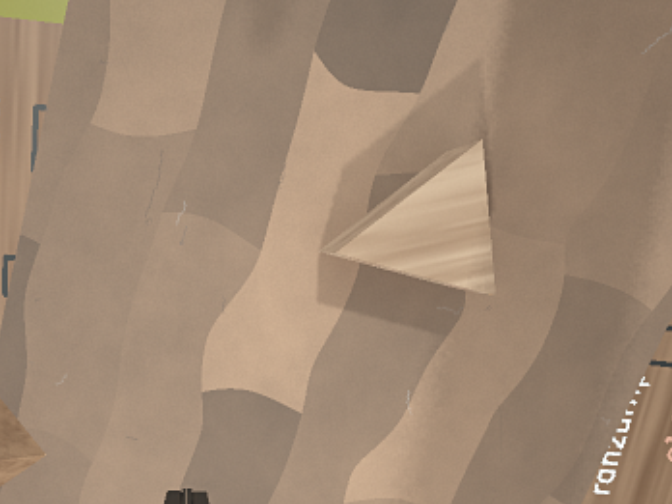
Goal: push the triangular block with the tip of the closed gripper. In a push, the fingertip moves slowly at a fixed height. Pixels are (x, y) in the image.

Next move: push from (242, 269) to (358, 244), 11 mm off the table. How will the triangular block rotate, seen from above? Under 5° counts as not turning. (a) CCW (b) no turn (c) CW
b

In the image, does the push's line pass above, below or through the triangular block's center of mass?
Through it

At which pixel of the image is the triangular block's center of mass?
(421, 231)

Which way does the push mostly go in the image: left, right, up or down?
right
